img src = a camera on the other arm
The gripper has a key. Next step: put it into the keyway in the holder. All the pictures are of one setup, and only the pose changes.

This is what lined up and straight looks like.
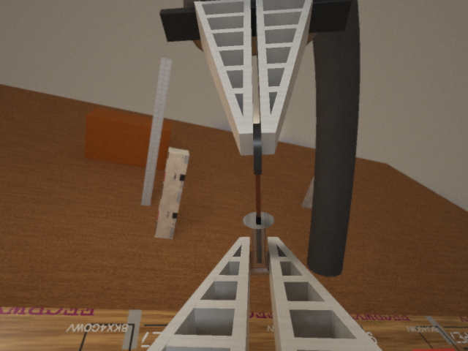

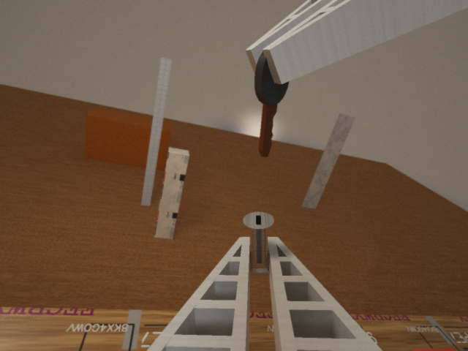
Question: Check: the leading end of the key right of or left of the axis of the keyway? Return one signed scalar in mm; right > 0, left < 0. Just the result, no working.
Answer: 2.8
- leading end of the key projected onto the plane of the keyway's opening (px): (265, 216)

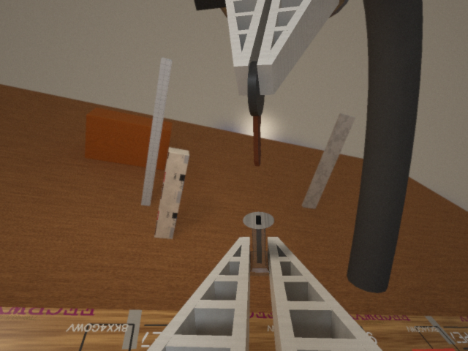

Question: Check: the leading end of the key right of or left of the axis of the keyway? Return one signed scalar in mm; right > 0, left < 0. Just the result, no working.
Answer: 0.1
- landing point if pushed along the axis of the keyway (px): (258, 214)

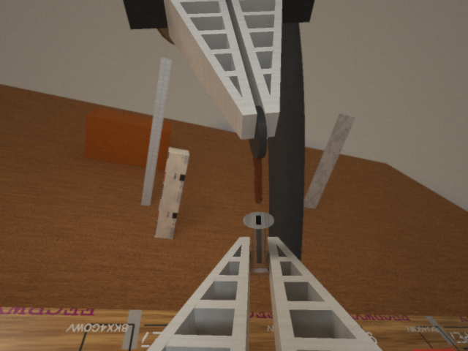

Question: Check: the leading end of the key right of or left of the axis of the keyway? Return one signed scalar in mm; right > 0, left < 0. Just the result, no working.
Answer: 0.0
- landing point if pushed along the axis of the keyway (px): (258, 220)

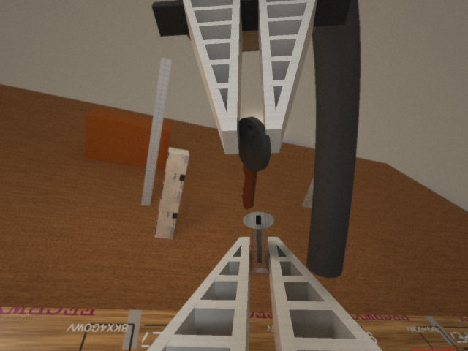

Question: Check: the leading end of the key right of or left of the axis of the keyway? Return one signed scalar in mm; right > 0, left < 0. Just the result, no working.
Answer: -4.9
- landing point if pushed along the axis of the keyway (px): (246, 220)
